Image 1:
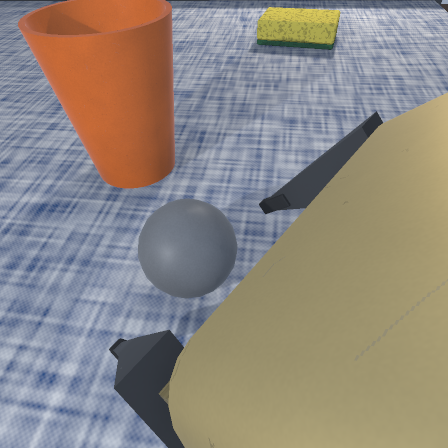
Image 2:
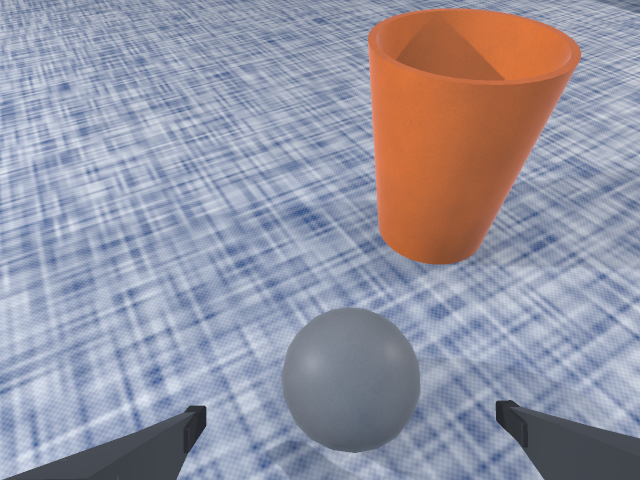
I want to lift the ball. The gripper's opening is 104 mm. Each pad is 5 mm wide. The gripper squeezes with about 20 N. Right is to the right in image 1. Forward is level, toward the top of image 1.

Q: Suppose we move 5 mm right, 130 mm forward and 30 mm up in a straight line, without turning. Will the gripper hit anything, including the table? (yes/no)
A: yes
